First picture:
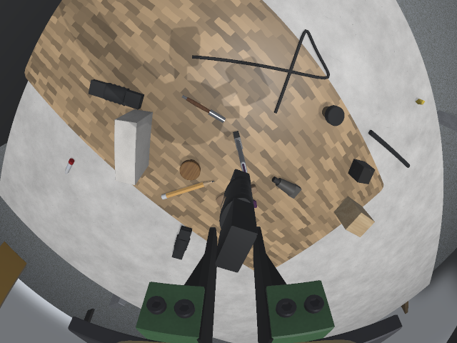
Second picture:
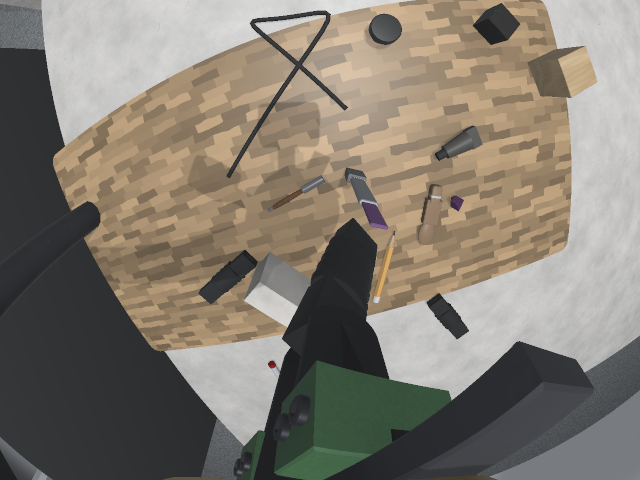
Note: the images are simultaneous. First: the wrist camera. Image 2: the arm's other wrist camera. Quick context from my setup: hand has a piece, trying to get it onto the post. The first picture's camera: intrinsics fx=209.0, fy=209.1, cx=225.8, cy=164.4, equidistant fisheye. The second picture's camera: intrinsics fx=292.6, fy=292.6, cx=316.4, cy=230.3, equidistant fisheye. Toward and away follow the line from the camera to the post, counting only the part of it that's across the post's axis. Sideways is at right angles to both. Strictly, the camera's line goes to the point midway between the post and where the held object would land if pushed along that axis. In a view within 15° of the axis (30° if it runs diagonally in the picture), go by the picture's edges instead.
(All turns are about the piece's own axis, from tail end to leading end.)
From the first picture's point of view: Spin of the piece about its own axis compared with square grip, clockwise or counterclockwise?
Clockwise

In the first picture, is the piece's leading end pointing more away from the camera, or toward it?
Away
